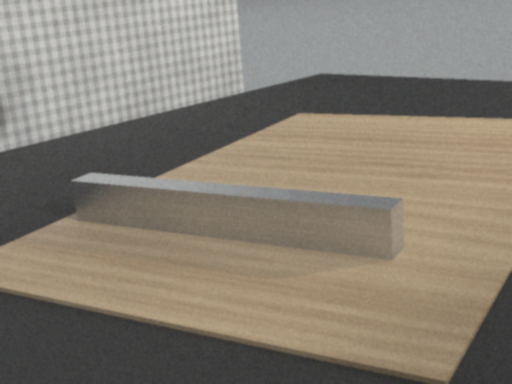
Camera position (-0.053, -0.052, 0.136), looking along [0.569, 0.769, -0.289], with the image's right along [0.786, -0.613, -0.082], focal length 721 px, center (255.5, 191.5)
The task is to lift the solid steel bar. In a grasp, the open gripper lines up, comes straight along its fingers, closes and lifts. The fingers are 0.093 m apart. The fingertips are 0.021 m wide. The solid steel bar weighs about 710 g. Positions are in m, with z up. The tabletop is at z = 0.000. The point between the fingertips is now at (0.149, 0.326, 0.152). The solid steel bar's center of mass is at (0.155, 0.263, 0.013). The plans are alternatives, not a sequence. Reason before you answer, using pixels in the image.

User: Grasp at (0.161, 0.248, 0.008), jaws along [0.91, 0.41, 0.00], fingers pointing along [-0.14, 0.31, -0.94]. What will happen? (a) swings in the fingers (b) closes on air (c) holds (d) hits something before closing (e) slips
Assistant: Open fingertips: (202, 252) and (284, 196)
Their height above the table: 0.008 m
Way in: clear.
The fingers overlap it by 0.022 m from their tips.
Width at the pads: 0.017 m
Once gripped, the pads press on it head-on.
Weight: about 710 g
Center of mass: (221, 210)
The pads can hold that.
Answer: c

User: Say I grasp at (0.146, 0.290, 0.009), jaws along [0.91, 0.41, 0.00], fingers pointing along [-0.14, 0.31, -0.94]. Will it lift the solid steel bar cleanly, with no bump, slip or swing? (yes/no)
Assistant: Open fingertips: (132, 240) and (223, 188)
Their height above the table: 0.009 m
Way in: clear.
The fingers overlap it by 0.022 m from their tips.
Width at the pads: 0.018 m
Once gripped, the pads press on it head-on.
Weight: about 710 g
Center of mass: (221, 210)
The pads can hold that.
Answer: yes

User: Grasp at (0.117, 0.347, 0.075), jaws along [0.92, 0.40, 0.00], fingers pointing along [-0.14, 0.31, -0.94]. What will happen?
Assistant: Open fingertips: (15, 114) and (125, 84)
Their height above the table: 0.075 m
Way in: clear.
Between the pads: nothing. They close 0.049 m short of it.
Answer: The fingers miss it, and close on air.

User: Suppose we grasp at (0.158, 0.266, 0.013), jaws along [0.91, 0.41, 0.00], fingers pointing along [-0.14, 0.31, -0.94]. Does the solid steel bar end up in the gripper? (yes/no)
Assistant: Open fingertips: (175, 236) and (260, 183)
Their height above the table: 0.013 m
Way in: clear.
The fingers overlap it by 0.017 m from their tips.
Width at the pads: 0.017 m
Once gripped, the pads press on it head-on.
Weight: about 710 g
Center of mass: (221, 210)
The pads can hold that.
Answer: yes

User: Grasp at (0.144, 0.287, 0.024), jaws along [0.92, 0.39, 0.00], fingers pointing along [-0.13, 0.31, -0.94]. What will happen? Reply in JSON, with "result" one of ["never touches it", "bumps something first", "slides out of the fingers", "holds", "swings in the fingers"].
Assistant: Open fingertips: (125, 215) and (221, 167)
Their height above the table: 0.024 m
Way in: clear.
The fingers overlap it by 0.006 m from their tips.
Width at the pads: 0.017 m
Once gripped, the pads press on it head-on.
Weight: about 710 g
Center of mass: (221, 210)
The pads can hold that.
Answer: {"result": "holds"}

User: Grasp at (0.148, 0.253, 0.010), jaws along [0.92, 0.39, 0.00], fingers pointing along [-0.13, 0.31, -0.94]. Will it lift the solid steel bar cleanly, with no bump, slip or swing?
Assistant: Open fingertips: (172, 254) and (263, 197)
Their height above the table: 0.010 m
Way in: clear.
The fingers overlap it by 0.021 m from their tips.
Width at the pads: 0.018 m
Once gripped, the pads press on it head-on.
Weight: about 710 g
Center of mass: (221, 210)
The pads can hold that.
Answer: Yes.

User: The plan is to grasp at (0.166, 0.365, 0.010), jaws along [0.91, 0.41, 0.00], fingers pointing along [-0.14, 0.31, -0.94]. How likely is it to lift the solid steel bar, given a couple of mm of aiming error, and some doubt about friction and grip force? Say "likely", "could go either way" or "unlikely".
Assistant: Open fingertips: (102, 200) and (185, 161)
Their height above the table: 0.010 m
Way in: a finger hits the solid steel bar at (120, 179).
Answer: unlikely
